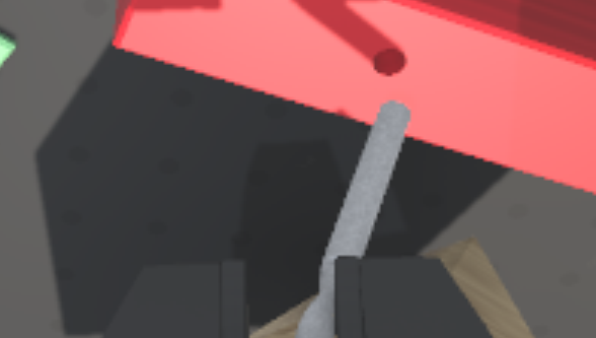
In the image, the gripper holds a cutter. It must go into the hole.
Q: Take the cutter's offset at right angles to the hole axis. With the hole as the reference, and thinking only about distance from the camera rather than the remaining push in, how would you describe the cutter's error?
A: Further from the camera than the target
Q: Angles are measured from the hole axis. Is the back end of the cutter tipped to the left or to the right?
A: left
